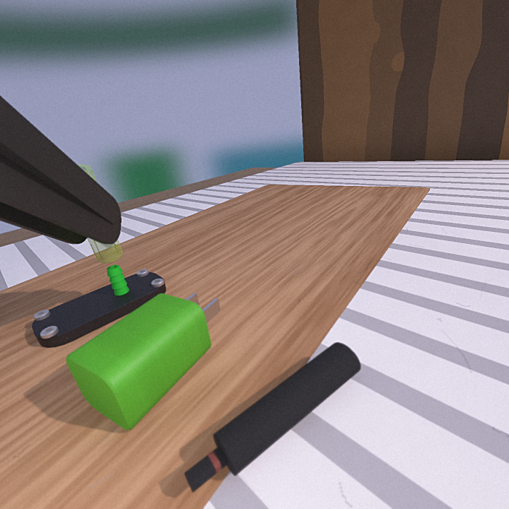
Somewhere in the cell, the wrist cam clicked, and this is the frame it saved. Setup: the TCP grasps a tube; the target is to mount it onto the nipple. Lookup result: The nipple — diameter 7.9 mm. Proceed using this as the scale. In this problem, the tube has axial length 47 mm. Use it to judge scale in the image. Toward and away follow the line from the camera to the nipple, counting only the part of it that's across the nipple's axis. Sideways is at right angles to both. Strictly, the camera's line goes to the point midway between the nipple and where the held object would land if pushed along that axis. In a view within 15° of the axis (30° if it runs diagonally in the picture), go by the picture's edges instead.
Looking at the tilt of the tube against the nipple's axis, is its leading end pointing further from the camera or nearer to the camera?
further
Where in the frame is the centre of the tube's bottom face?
(109, 255)
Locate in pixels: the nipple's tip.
(112, 267)
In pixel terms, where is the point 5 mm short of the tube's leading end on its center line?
(106, 248)
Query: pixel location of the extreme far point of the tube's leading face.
(107, 249)
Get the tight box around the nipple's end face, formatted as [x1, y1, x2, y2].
[106, 264, 118, 269]
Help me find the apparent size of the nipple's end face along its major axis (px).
13
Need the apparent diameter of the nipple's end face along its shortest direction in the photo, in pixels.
4
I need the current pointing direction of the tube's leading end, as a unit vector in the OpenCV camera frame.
[-0.01, 0.77, 0.64]
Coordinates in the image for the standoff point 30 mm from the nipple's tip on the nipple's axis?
(93, 214)
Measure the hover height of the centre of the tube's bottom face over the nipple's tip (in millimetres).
8
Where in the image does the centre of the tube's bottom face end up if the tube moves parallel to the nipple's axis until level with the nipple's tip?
(114, 268)
